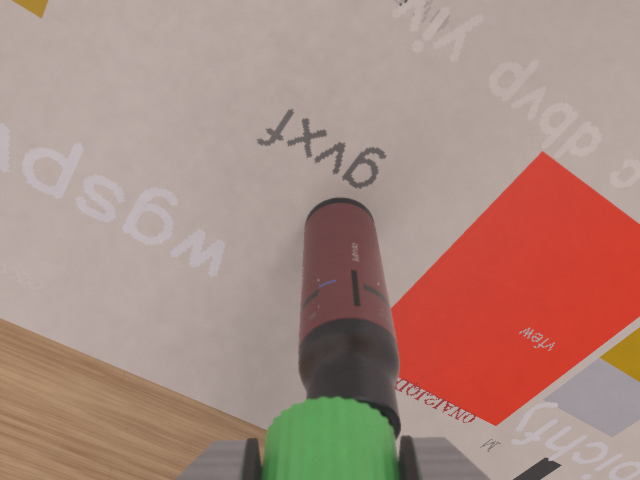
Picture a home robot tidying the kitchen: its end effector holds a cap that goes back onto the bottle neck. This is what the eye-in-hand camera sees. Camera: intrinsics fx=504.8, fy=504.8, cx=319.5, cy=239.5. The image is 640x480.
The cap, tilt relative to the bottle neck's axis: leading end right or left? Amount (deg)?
right, 1°
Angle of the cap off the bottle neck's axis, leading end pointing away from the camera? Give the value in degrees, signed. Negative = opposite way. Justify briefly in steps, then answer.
If it were straight, the cap would be seen about 54° from end-on
It's seen about 53° from end-on
Its rear end leans 54 - 53 = 1° towards the camera, so its leading end points away from the camera
Answer: 1
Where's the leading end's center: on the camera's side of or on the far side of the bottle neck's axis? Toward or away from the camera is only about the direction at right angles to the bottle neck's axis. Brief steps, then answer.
Leading end at (330, 441), bottle neck at (353, 430)
Gap along the axis ≈ 4.1 mm
Pushed straight on, it lands at (329, 423)
Its miss has a component of 7.9 px towards the camera
Scale that way ≈ 3.27 px/mm
Offset = 7.9 / 3.27 = 2.4 mm
Answer: camera's side
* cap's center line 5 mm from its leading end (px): (330, 465)
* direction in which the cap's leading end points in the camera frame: [0.01, -0.51, 0.86]
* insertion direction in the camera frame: [0.00, -0.53, 0.85]
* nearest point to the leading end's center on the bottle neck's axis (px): (354, 449)
